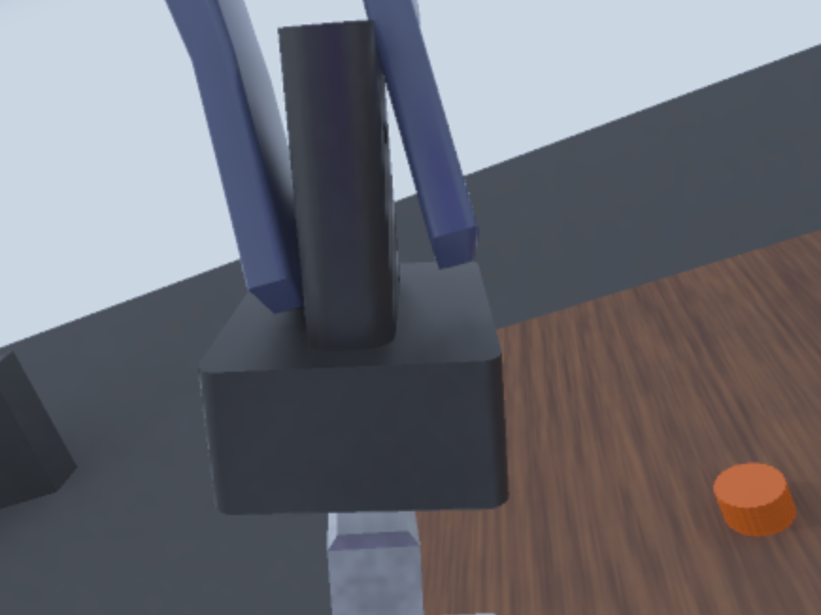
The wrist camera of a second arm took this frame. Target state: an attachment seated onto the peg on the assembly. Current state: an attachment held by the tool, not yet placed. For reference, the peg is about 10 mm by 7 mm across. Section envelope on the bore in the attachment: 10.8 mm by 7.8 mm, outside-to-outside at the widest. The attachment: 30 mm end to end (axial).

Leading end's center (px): (368, 430)
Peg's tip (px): (370, 499)
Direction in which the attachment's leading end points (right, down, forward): [0.08, 0.98, 0.18]
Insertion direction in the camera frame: [0.06, 0.98, 0.20]
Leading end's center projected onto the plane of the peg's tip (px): (374, 520)

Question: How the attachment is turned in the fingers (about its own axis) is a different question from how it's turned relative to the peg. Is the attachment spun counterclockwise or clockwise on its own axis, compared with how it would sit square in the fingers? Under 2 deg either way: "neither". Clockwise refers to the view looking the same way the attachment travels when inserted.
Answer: neither

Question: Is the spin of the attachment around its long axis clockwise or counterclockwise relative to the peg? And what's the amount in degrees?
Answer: 5 deg clockwise

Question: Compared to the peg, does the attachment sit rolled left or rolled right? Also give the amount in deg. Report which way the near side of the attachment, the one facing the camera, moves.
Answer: 5 deg left

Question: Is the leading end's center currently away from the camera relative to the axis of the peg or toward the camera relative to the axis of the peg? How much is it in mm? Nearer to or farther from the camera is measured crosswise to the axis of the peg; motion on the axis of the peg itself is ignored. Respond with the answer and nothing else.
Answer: 2.7 mm toward

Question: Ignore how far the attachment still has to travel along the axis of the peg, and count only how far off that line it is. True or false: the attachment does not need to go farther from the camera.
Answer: False

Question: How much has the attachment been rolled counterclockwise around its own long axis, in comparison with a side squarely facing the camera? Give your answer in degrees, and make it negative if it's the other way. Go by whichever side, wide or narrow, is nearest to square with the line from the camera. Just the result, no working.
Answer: -6

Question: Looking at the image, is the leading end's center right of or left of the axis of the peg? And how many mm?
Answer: 0.2 mm right

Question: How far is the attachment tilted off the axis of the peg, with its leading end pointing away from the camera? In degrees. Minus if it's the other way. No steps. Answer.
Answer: -2

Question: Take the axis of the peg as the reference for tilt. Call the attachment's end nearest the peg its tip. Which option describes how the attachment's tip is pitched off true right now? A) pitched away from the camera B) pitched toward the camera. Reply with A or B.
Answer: B

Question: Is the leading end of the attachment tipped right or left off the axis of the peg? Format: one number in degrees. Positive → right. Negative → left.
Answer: 1

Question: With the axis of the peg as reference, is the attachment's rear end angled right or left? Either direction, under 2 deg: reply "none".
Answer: none
